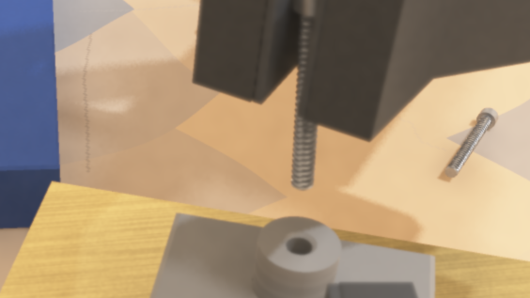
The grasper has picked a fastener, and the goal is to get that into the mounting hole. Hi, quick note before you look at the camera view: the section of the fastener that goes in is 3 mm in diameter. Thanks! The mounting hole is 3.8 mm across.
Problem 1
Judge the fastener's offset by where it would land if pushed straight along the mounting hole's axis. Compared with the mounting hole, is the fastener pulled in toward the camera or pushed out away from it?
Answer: Pulled in

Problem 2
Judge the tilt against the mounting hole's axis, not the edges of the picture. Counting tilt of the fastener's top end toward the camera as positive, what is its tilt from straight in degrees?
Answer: -2°

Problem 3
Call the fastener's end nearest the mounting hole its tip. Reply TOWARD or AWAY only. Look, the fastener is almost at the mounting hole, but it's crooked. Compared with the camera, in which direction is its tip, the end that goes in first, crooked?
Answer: TOWARD

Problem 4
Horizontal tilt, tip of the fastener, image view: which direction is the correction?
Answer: Left

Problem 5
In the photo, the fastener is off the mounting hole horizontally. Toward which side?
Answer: The left side

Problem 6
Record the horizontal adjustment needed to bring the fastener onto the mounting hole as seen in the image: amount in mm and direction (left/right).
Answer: 1.0 mm right
